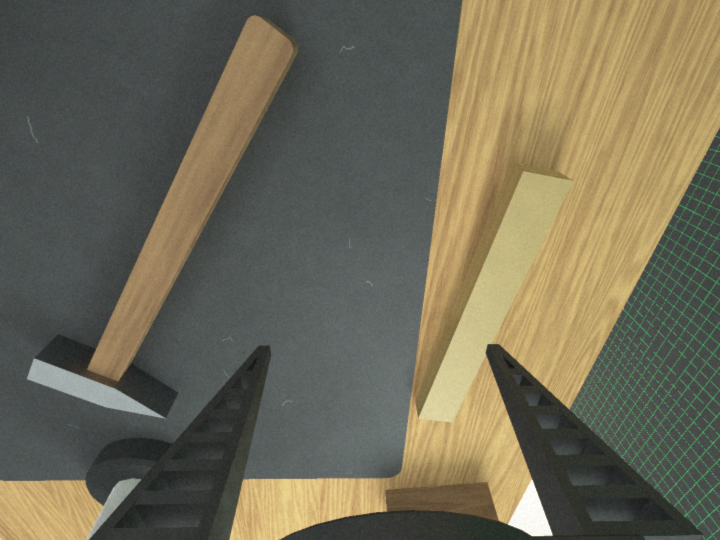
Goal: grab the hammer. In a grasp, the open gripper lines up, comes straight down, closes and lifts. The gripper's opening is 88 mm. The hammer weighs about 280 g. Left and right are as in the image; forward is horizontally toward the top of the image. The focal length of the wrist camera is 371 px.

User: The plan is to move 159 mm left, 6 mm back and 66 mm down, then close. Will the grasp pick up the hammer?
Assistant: No
